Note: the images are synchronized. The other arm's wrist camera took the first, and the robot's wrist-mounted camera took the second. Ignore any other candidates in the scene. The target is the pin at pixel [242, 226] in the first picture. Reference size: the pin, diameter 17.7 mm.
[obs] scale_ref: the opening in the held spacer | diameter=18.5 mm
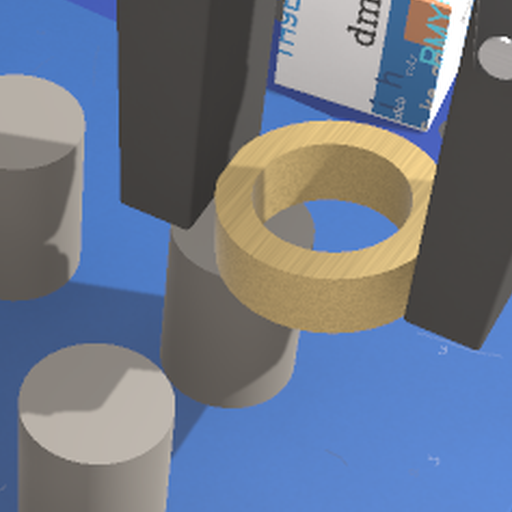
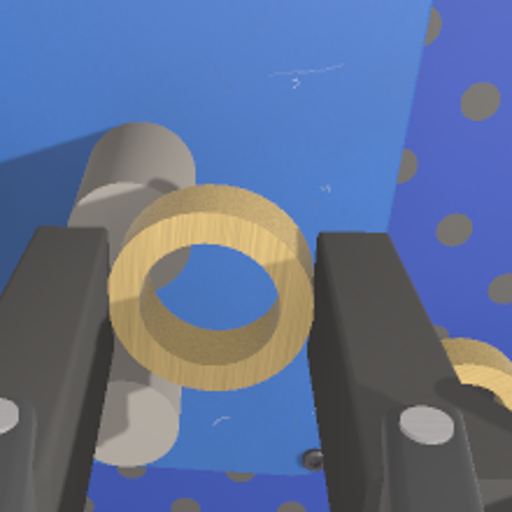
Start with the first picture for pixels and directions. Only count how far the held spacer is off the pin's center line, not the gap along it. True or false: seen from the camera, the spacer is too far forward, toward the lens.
True
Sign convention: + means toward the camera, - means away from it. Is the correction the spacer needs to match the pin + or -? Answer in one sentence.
The correction is -.
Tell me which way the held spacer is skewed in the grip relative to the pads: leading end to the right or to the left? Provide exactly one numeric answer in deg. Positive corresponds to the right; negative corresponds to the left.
+5
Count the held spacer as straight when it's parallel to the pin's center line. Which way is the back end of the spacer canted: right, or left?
It's canted left.
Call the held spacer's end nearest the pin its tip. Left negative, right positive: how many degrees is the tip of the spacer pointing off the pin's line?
5°
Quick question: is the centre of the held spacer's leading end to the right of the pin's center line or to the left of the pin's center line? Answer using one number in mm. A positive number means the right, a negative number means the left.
+11
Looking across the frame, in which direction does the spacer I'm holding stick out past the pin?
To the right.
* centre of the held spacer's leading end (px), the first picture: [329, 252]
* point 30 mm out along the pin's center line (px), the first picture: [265, 38]
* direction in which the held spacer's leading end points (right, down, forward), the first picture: [0.03, 0.69, 0.72]
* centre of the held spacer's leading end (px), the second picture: [215, 274]
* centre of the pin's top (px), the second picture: [128, 240]
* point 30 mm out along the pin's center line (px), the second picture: [105, 362]
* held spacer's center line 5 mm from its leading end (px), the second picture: [212, 292]
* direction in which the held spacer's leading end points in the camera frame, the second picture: [0.10, -0.53, 0.84]
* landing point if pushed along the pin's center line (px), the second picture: [216, 258]
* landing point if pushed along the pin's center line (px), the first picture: [325, 278]
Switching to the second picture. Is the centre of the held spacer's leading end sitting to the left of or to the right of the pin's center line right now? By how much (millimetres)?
13 mm right
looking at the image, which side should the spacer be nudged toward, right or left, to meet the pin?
left
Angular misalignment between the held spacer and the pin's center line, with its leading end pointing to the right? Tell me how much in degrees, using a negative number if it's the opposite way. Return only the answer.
+5
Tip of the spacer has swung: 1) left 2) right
2
